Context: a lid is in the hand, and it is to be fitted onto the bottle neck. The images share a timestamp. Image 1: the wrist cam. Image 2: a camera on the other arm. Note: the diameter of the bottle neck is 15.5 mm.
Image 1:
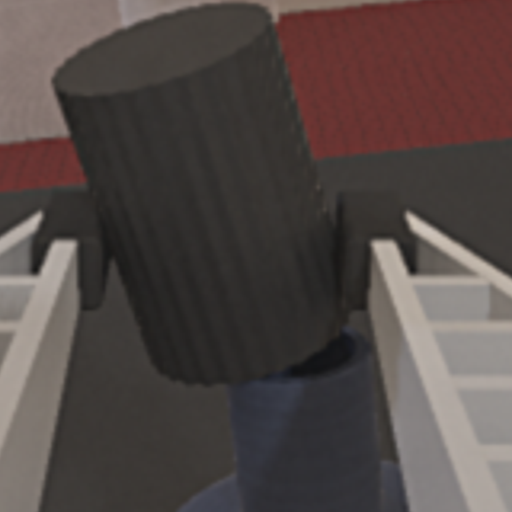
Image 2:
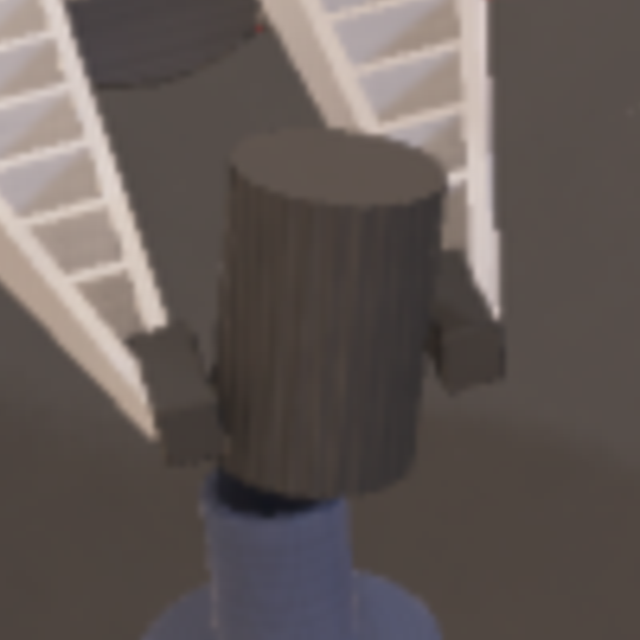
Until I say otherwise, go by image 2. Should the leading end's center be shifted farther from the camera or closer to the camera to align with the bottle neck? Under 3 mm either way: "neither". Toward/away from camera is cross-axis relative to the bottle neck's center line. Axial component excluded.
neither
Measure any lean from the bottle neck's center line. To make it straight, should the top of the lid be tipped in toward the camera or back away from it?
It should be tipped 5 degrees in toward the camera.
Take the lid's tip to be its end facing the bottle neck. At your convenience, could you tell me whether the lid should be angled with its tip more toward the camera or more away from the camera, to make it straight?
Away
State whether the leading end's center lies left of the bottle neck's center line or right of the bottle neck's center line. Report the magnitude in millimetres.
4.3 mm right
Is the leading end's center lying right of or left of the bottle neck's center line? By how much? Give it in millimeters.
4.3 mm right
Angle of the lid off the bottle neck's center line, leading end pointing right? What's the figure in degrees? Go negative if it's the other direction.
-9
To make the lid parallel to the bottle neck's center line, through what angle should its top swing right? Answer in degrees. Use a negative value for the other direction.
-9
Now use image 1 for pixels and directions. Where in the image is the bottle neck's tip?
(296, 350)
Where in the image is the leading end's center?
(251, 326)
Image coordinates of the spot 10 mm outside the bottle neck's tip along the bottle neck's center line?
(287, 261)
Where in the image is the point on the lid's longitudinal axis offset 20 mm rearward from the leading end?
(195, 153)
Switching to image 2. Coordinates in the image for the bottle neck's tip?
(272, 484)
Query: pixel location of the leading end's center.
(310, 450)
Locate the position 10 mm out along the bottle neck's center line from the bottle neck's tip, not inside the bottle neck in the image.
(265, 402)
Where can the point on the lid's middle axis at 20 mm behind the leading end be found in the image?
(328, 273)
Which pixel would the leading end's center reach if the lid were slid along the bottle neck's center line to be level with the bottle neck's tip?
(312, 476)
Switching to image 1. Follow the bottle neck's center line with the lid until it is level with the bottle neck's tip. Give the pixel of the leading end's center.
(254, 355)
